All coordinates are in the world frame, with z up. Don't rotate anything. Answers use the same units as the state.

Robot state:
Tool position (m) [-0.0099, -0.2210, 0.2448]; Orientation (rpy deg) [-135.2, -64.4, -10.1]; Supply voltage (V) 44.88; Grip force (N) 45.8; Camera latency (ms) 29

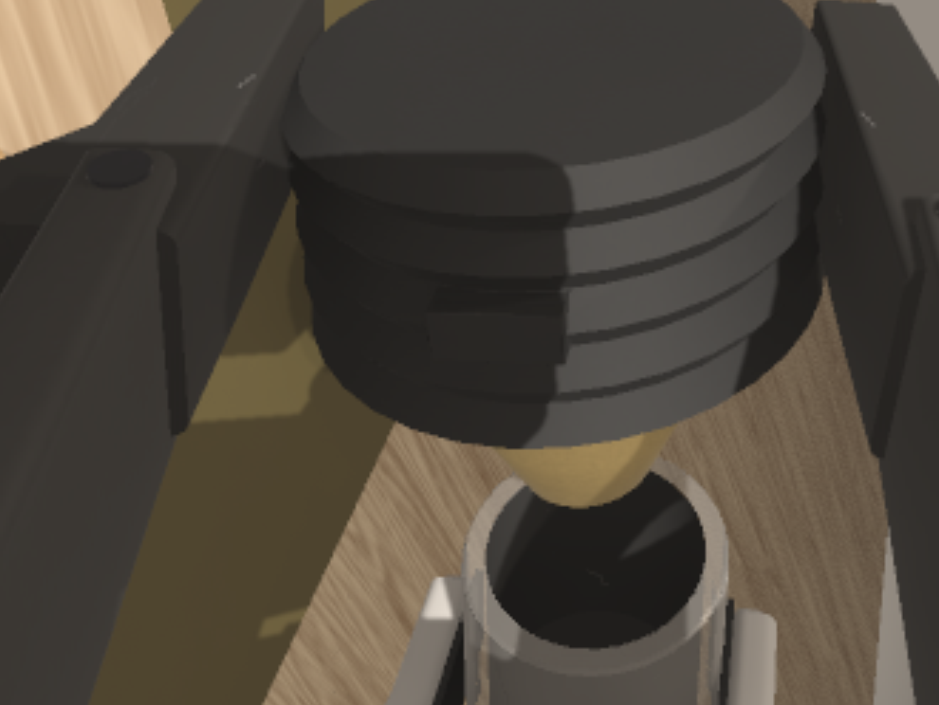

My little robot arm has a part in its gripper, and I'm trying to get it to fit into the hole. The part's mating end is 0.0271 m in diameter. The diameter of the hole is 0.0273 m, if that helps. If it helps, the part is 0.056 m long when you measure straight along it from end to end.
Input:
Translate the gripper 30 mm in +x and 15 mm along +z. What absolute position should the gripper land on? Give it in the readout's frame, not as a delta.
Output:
[0.0201, -0.2210, 0.2598]
